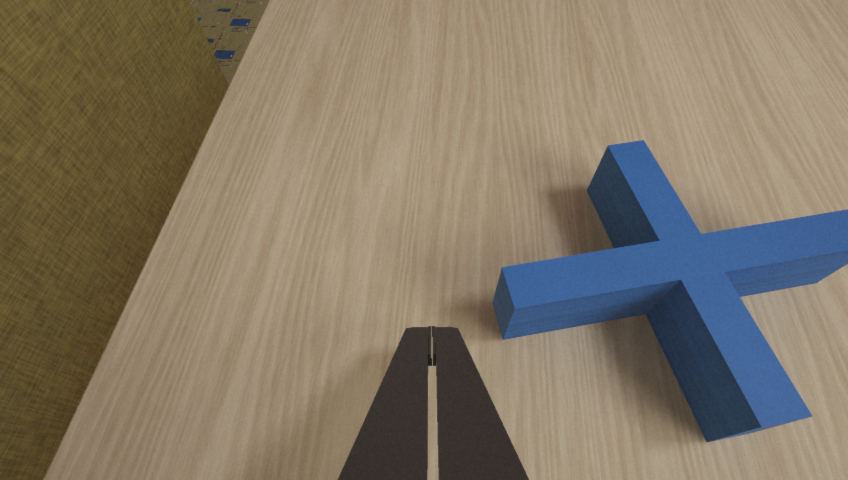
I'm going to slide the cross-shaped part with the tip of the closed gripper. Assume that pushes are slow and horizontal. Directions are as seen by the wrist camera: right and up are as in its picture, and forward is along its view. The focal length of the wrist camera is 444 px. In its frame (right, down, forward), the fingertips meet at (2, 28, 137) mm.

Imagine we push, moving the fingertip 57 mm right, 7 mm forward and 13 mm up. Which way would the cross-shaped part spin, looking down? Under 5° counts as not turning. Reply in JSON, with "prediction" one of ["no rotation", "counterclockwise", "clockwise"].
{"prediction": "no rotation"}

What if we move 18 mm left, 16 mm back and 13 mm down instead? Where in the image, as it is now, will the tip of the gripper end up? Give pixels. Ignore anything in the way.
(366, 389)

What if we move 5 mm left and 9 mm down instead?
(416, 359)
